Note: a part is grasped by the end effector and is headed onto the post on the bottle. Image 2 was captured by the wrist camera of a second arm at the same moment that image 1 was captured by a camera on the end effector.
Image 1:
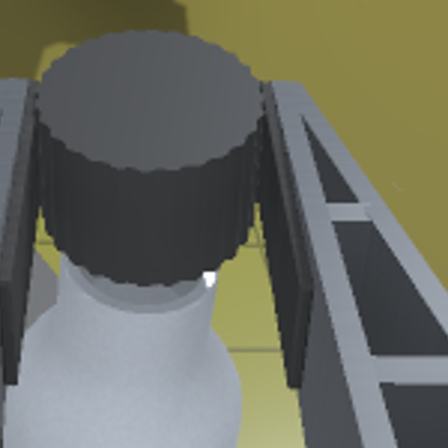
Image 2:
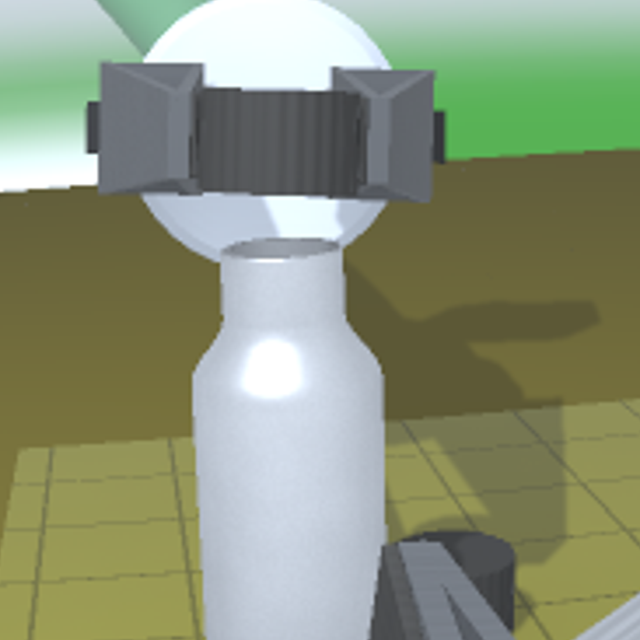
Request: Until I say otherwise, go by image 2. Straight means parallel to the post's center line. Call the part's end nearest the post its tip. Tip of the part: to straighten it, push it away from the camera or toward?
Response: Away
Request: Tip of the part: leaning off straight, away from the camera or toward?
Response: Toward
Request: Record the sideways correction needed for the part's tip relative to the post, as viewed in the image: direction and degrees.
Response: Right, 5°
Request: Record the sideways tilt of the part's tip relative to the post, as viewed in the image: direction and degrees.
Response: Left, 5°
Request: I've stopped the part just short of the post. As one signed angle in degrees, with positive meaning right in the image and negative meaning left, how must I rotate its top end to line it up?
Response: -5°
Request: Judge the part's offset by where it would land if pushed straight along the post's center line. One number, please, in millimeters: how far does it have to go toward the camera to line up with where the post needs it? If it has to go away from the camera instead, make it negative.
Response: +1 mm
